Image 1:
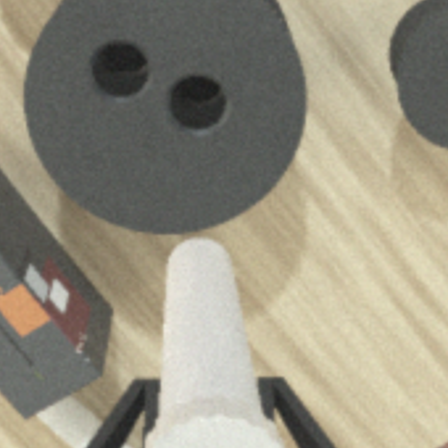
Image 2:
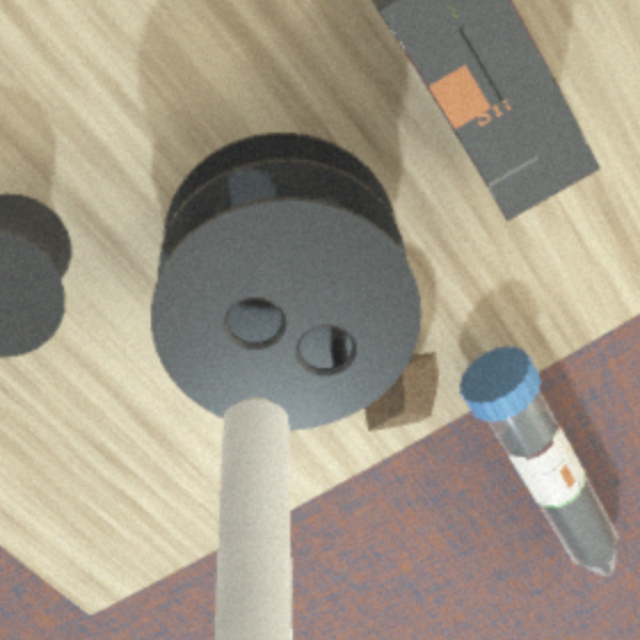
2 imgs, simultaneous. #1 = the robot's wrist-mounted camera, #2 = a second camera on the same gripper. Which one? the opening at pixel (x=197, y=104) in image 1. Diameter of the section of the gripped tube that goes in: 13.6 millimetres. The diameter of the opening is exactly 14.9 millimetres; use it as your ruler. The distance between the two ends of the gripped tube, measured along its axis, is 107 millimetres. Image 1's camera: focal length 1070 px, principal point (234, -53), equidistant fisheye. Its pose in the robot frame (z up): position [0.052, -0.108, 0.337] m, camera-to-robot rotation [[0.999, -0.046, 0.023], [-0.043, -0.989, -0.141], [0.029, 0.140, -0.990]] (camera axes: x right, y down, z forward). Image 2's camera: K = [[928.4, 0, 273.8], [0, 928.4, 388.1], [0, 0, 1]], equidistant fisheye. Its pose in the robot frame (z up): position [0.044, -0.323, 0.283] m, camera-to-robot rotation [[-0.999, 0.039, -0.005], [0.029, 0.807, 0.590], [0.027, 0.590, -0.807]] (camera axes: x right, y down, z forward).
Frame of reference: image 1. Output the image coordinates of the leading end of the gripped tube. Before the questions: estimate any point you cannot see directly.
(199, 268)
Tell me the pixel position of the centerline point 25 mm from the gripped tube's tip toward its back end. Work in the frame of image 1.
(201, 298)
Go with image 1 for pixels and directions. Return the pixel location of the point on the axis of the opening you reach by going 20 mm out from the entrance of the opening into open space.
(197, 127)
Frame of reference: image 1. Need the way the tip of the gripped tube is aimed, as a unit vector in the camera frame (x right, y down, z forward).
[-0.05, 0.07, 1.00]
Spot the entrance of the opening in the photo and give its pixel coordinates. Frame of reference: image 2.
(254, 323)
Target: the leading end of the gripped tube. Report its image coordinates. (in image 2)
(255, 417)
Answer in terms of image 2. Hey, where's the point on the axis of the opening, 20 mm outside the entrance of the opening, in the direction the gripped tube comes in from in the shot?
(255, 365)
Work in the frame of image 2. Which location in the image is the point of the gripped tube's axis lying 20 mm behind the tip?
(254, 496)
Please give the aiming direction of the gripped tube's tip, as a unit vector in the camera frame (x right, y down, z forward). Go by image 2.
[0.00, -0.74, 0.67]
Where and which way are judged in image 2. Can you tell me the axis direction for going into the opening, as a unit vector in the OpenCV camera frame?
[-0.03, -0.59, 0.81]
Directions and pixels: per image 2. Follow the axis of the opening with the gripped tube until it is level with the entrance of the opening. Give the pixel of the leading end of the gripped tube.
(253, 268)
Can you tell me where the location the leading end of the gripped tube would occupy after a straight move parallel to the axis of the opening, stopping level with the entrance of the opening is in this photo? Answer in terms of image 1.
(200, 166)
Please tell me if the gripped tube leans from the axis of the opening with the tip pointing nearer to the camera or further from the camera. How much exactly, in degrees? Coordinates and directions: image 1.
12° further
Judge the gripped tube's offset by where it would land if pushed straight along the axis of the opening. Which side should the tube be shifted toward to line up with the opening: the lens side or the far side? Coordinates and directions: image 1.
the lens side
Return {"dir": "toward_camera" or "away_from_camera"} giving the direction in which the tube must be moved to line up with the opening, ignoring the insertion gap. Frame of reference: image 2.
{"dir": "away_from_camera"}
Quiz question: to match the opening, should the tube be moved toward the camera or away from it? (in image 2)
Away from it
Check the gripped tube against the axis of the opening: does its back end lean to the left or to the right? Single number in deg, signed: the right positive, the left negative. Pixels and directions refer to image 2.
-1
